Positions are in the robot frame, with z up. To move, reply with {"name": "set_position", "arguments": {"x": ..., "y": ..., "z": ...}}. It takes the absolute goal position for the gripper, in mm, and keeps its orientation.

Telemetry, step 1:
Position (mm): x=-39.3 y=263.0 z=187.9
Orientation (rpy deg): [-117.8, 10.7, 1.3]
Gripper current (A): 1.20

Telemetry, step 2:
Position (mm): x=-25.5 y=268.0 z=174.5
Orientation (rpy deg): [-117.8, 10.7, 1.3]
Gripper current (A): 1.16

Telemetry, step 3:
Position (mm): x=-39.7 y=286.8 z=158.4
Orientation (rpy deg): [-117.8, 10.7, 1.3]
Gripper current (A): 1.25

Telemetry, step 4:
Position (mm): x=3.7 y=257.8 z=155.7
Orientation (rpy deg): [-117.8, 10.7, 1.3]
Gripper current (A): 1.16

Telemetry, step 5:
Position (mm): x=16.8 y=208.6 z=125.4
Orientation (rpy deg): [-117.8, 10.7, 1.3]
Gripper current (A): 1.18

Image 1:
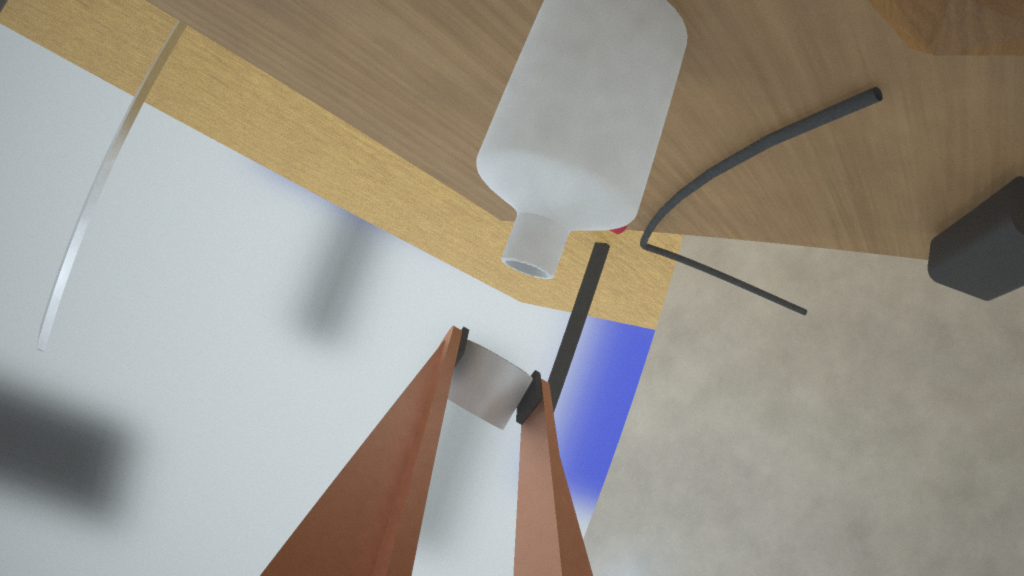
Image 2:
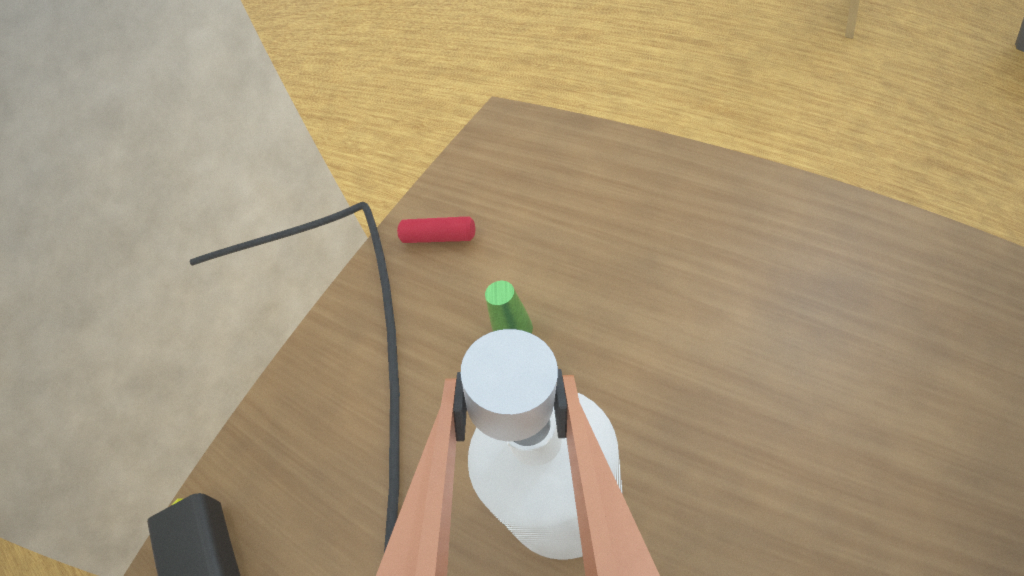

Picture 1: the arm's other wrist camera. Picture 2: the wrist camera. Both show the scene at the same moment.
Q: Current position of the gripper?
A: x=16.8 y=208.6 z=125.4
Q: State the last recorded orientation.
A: [-117.8, 10.7, 1.3]
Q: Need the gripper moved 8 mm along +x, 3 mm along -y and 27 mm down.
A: {"name": "set_position", "arguments": {"x": 24.8, "y": 205.6, "z": 98.4}}
